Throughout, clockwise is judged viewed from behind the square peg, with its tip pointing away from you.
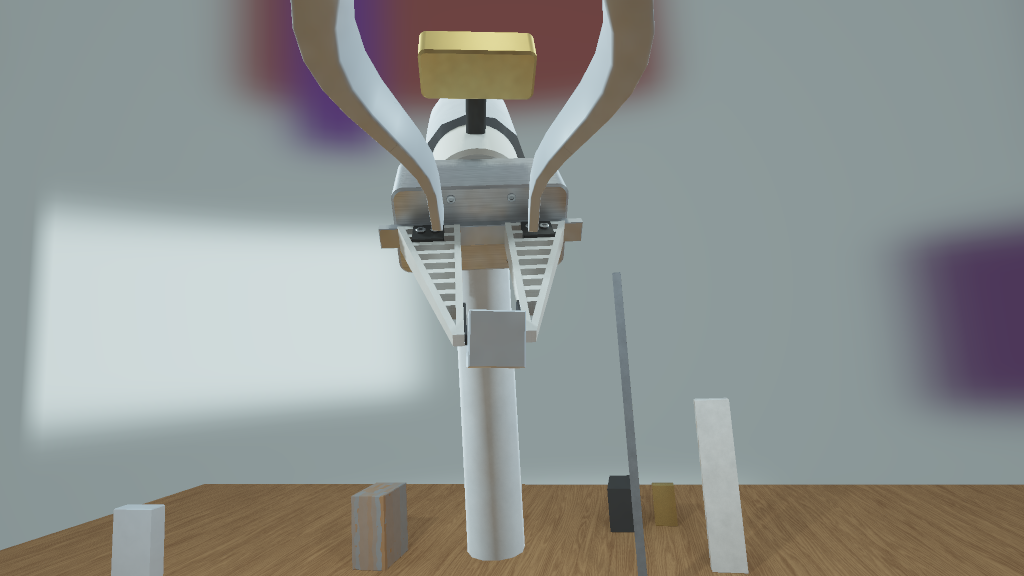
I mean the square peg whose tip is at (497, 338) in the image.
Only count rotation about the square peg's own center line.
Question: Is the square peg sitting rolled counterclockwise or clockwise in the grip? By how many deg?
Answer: Counterclockwise, 4.1°

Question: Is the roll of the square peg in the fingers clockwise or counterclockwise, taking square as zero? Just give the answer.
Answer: Counterclockwise

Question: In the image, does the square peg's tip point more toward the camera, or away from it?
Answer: Toward
